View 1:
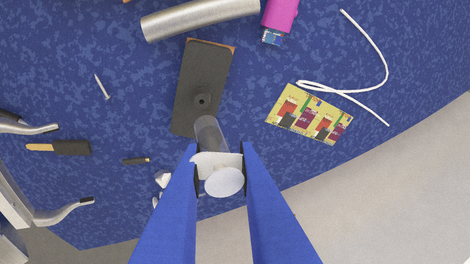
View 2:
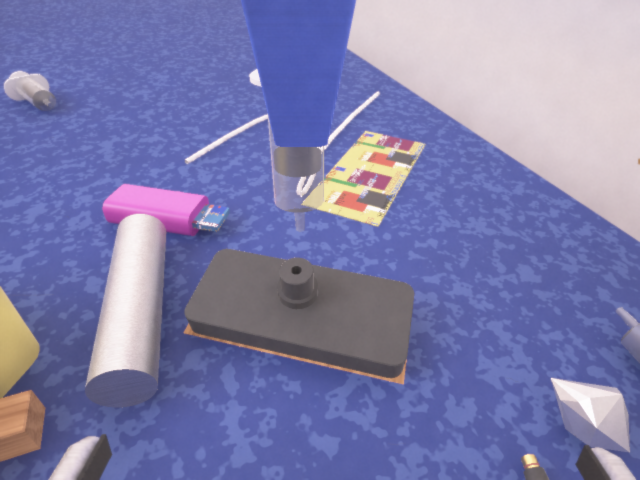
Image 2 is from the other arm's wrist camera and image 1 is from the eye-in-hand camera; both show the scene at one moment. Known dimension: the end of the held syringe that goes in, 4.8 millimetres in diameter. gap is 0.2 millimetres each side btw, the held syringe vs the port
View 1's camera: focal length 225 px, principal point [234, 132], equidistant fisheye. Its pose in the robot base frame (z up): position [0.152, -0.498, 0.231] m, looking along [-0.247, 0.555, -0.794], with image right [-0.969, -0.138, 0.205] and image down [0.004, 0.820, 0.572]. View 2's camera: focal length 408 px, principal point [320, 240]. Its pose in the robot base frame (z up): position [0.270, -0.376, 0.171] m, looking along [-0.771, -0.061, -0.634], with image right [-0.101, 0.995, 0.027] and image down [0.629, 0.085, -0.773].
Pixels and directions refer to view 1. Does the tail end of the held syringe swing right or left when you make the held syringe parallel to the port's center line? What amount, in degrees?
12° left

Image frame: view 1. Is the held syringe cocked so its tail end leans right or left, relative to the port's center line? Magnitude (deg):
12° right

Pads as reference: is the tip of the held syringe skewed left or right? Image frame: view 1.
left

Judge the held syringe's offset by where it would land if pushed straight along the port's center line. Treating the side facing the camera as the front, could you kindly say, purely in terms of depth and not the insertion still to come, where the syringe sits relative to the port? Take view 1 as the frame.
Behind it

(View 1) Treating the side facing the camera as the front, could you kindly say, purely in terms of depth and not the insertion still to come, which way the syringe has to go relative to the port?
Toward the front
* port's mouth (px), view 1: [201, 101]
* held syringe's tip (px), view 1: [203, 117]
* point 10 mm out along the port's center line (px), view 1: [200, 106]
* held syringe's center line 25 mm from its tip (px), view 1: [208, 132]
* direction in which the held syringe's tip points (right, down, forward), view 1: [-0.27, -0.54, 0.80]
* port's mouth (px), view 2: [296, 270]
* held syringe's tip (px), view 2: [300, 229]
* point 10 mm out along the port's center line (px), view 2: [295, 256]
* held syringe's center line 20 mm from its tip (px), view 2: [298, 189]
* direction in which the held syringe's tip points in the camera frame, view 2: [0.00, 0.81, 0.58]
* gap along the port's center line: 24.9 mm
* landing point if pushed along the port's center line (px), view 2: [302, 265]
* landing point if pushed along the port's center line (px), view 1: [204, 104]
